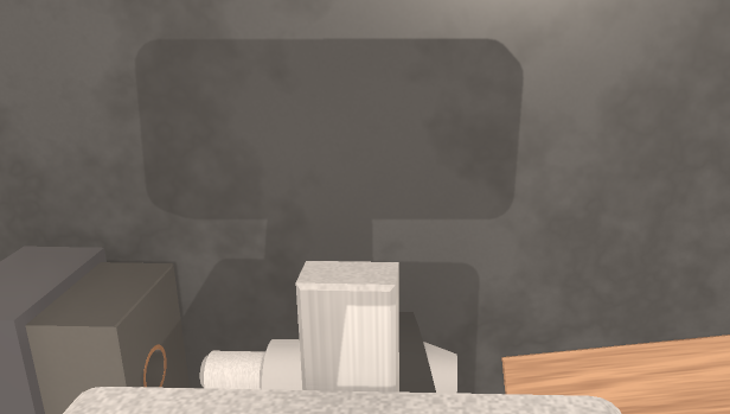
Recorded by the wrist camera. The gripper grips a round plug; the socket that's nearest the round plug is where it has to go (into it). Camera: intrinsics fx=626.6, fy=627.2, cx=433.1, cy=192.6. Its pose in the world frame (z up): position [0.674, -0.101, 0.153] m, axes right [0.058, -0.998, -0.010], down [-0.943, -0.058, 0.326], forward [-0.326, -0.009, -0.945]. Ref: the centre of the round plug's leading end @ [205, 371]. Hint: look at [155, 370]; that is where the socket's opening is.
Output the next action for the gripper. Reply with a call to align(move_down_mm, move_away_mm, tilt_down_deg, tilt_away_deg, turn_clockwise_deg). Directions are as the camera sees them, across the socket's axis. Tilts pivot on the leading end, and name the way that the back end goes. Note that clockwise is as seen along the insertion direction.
align(0.1, -0.1, 0, 0, 0)
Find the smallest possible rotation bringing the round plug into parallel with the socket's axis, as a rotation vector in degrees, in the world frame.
[0, 0, 0]
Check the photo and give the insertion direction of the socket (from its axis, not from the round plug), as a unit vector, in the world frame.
[-0.04, 1.00, 0.00]
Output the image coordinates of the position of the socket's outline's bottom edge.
[152, 392]
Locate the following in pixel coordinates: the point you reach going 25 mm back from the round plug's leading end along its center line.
[322, 373]
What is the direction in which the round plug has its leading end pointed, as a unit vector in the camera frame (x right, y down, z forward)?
[-1.00, -0.02, 0.00]
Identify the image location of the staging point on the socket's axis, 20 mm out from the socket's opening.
[249, 372]
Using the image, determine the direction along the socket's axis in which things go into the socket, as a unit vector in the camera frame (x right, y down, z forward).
[-1.00, -0.02, 0.00]
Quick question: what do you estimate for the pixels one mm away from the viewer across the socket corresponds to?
2.0
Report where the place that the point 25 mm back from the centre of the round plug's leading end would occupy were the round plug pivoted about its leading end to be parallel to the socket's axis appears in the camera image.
[322, 373]
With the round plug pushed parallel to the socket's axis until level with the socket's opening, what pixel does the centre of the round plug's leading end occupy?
[155, 370]
